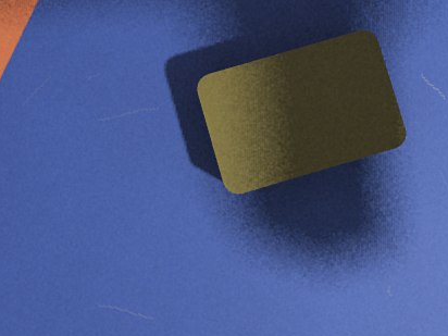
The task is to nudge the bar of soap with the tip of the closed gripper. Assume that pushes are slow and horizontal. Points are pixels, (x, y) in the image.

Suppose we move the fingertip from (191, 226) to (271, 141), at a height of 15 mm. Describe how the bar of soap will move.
It slides along with almost no turn.
